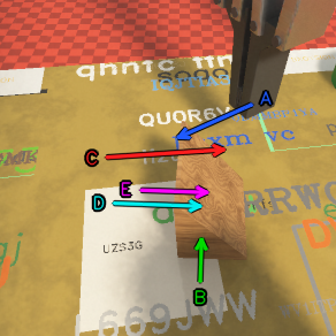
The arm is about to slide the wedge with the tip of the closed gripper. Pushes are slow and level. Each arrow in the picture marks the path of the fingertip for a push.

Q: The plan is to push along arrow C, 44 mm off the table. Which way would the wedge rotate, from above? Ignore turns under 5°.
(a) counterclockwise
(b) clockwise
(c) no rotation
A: b
